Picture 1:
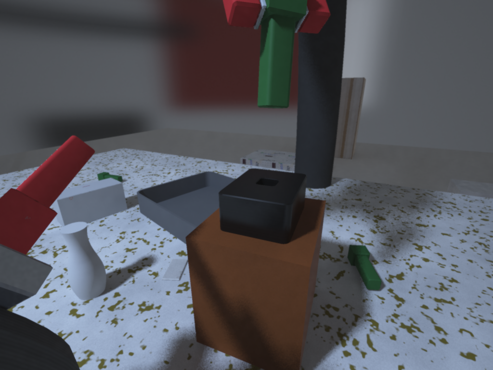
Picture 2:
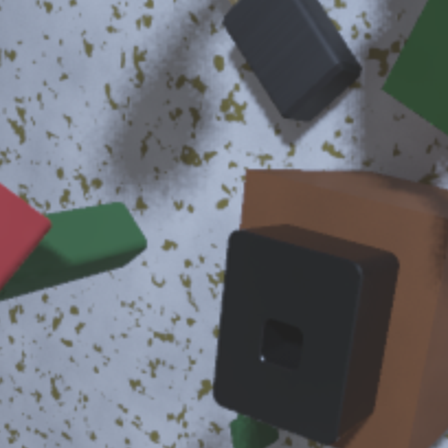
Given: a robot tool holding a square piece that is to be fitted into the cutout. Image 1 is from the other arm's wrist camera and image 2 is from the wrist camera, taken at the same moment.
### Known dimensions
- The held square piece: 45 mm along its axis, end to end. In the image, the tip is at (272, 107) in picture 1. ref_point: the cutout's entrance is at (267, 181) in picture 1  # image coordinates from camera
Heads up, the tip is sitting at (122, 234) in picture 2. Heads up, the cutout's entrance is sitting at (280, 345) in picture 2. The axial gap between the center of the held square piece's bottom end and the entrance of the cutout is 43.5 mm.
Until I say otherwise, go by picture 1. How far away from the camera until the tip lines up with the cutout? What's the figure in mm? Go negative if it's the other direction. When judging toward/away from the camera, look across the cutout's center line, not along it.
32.3
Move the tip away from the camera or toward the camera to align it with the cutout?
away
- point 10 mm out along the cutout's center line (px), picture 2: (257, 354)
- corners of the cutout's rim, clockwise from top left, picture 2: (264, 317), (303, 330), (297, 372), (259, 359)
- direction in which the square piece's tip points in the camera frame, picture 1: [-0.04, 0.96, 0.26]
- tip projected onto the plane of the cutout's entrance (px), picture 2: (260, 220)
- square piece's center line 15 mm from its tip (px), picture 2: (53, 250)
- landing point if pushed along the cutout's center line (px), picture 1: (269, 205)
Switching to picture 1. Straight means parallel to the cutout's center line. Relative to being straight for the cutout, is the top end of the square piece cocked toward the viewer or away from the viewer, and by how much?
Away from the viewer, 6°
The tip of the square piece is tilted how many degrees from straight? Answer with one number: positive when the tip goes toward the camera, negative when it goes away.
+6°
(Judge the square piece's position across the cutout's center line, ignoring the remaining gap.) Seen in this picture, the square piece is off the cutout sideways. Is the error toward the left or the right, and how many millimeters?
Toward the right, 1.5 mm
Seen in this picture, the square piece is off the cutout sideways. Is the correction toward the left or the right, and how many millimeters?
Toward the left, 1.5 mm
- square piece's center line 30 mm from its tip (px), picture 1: (278, 23)
